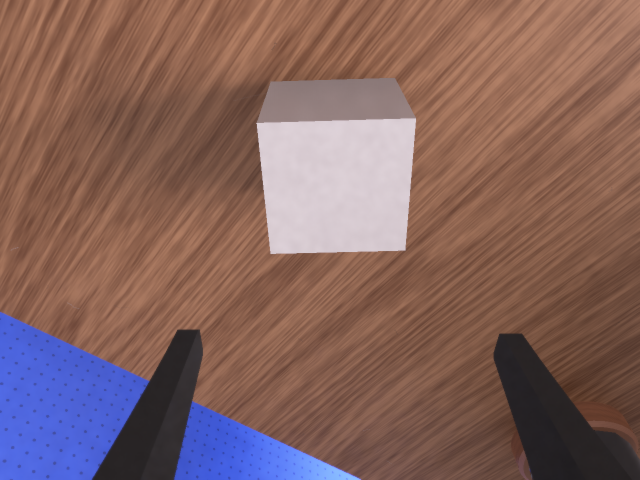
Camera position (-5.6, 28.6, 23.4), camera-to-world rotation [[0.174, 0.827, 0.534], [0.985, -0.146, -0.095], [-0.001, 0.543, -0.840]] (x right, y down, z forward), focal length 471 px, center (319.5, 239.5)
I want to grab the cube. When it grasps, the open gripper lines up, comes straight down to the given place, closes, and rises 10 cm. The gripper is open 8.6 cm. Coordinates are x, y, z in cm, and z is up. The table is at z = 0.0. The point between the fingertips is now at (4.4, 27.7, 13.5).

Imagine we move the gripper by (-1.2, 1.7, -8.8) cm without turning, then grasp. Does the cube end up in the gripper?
No.
